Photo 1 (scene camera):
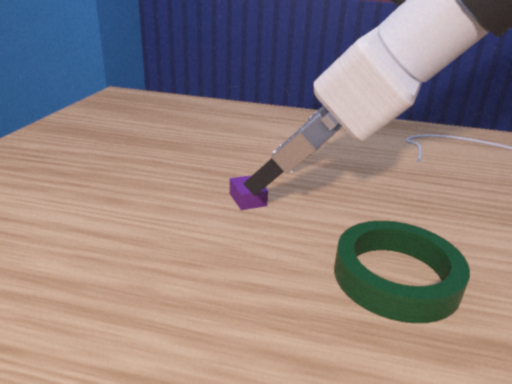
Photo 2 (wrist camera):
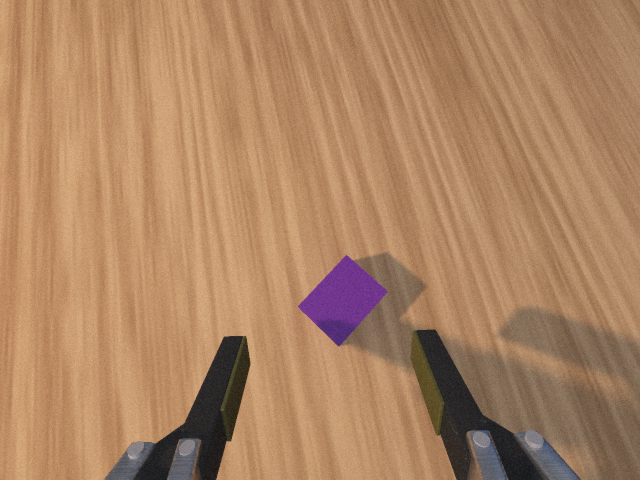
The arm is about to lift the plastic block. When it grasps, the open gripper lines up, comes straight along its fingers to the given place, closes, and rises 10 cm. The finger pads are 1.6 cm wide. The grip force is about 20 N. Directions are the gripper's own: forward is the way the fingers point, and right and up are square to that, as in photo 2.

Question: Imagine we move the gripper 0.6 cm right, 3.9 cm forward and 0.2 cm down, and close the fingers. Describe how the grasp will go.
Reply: It's held firmly, and lifts cleanly.

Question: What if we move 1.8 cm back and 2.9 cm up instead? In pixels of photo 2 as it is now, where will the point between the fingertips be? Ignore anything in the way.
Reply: (328, 318)

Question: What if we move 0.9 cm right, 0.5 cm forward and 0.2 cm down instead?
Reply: (349, 343)
